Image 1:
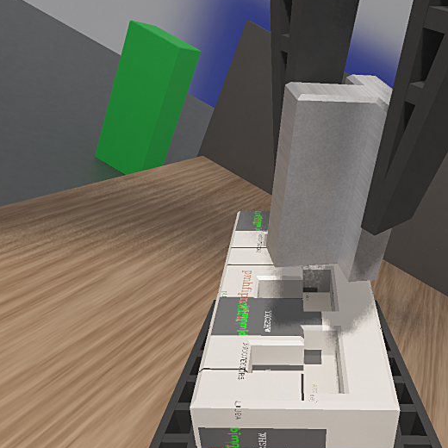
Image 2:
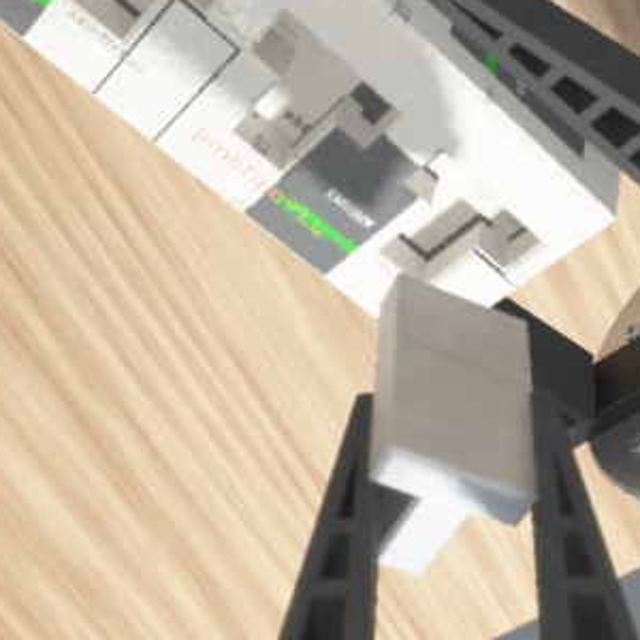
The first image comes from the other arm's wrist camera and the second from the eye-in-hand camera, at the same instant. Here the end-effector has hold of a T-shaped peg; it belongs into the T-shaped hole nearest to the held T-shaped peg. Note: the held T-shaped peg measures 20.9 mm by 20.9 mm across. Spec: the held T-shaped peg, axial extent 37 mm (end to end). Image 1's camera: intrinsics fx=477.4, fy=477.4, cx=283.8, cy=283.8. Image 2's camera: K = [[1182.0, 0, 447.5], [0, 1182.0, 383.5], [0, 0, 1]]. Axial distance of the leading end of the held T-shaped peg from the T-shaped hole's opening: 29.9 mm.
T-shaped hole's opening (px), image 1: (294, 356)
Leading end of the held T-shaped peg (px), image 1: (314, 256)
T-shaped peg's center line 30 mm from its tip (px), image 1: (340, 126)
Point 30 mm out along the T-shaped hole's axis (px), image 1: (295, 256)
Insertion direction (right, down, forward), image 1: [0.01, 0.83, 0.55]
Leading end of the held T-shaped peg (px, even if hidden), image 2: (432, 342)
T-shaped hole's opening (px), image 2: (443, 237)
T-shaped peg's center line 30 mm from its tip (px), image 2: (430, 489)
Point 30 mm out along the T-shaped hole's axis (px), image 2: (413, 356)
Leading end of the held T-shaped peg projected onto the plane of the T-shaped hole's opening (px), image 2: (460, 224)
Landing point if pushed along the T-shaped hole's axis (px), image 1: (311, 356)

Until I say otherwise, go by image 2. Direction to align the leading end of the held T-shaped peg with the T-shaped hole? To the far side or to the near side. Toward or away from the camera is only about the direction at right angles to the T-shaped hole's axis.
Far side

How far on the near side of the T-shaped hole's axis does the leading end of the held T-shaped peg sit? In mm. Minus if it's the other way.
3.7

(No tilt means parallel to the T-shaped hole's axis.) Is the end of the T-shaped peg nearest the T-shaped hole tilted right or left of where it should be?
left

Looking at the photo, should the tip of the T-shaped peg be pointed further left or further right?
It should be pointed further right.

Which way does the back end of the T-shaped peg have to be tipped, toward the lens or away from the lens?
Away from the lens

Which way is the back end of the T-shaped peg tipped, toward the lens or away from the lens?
Toward the lens

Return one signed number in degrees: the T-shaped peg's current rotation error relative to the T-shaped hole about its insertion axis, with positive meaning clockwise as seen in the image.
-17

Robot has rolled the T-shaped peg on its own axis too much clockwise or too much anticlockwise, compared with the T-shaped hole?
anticlockwise

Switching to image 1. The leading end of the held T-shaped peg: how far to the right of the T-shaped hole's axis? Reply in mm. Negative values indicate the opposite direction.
4.3

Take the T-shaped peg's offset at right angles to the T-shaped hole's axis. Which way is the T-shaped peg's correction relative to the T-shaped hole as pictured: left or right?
Left
